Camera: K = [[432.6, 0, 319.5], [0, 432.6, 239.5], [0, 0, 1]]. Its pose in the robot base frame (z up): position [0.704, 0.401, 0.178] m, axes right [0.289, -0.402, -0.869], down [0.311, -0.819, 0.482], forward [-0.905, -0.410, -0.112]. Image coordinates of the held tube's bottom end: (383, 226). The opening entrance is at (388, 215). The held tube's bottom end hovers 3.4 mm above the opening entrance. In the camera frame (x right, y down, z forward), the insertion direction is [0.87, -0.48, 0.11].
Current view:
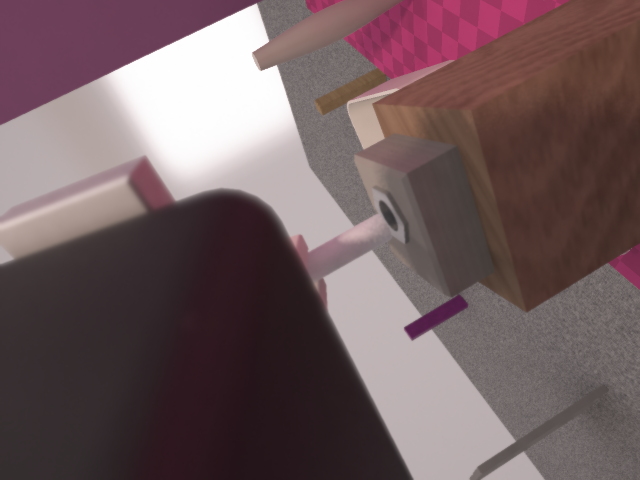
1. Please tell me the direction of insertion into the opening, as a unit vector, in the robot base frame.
[0.00, 0.00, -1.00]
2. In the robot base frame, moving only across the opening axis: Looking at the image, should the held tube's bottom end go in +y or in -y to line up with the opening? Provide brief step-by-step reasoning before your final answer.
Move down in the image ≈ -2.2 mm, along [0.45, -0.90, 0.00]
Move away from the camera ≈ 1.7 mm, along [-0.90, -0.45, 0.00]
y: -2.2 × -0.9 + 1.7 × -0.45 = 1.2 mm
Final answer: +y
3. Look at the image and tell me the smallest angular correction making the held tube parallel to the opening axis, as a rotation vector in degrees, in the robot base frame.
[0, 0, 0]
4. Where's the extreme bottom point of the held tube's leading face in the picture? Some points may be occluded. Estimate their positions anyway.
(391, 239)
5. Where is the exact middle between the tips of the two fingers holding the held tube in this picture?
(298, 266)
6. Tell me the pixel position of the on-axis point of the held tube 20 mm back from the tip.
(326, 258)
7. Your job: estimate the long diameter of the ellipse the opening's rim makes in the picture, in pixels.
35 px
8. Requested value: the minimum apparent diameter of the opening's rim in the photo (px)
10 px
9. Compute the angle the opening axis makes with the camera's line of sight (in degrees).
74°
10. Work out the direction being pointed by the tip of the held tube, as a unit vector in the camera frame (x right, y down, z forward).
[0.87, -0.48, 0.11]
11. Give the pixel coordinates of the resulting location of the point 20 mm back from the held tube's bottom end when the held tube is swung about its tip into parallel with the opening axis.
(326, 258)
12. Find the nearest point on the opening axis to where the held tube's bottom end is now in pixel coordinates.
(379, 221)
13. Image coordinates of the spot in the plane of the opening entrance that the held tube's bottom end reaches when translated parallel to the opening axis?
(393, 221)
